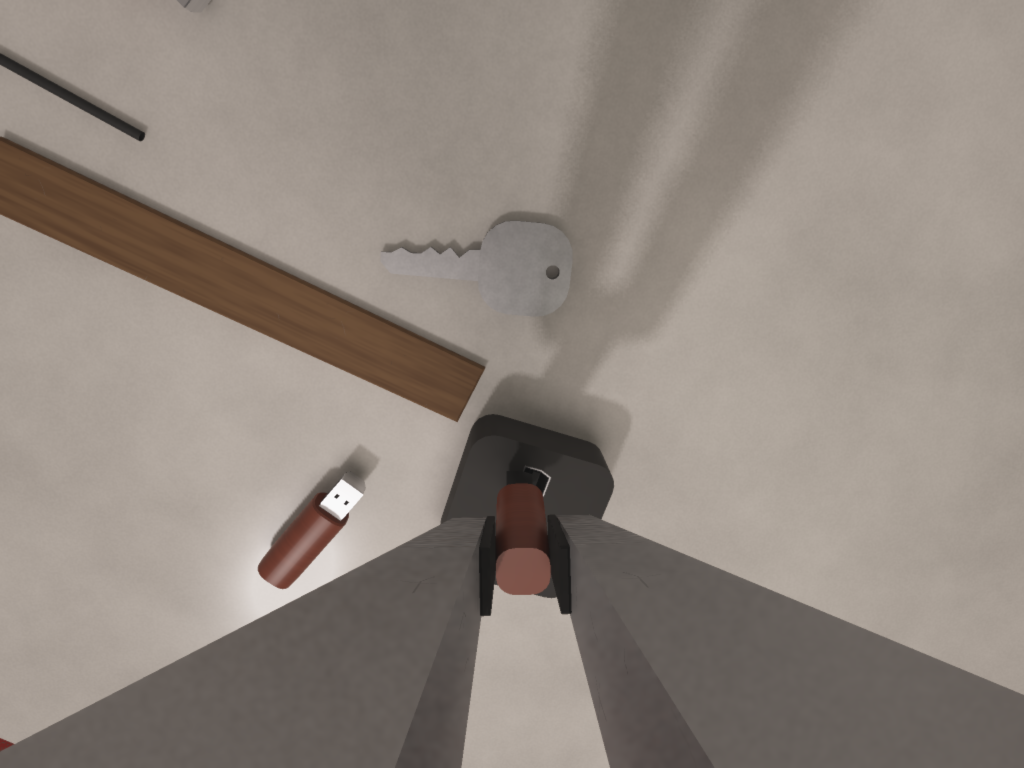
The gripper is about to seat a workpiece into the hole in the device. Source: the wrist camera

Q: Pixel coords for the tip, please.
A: [519, 482]
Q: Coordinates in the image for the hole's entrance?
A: [533, 483]
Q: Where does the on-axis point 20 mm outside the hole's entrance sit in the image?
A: [539, 518]
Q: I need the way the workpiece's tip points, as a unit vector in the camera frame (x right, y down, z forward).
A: [-0.01, -0.31, 0.95]
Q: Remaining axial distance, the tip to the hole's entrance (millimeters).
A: 1.6 mm
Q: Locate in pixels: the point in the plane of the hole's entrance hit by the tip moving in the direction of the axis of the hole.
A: [519, 480]
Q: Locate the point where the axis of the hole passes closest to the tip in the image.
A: [533, 485]
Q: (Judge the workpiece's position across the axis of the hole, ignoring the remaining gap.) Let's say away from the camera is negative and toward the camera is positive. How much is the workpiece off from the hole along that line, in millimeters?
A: +1.5 mm
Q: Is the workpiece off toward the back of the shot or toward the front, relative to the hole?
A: Toward the front
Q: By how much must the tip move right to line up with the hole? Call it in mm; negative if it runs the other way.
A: 4.1
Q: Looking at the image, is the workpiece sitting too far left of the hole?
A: Yes
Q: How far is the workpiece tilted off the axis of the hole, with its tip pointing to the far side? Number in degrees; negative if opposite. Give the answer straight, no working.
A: 0
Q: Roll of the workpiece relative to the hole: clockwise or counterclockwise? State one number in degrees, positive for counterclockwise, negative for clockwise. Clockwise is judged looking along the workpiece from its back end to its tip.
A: 20
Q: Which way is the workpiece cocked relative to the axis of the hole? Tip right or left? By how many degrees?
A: 2° right
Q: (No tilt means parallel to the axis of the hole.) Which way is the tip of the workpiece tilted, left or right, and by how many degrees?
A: Right, 2 degrees
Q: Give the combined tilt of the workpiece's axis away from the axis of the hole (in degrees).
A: 2
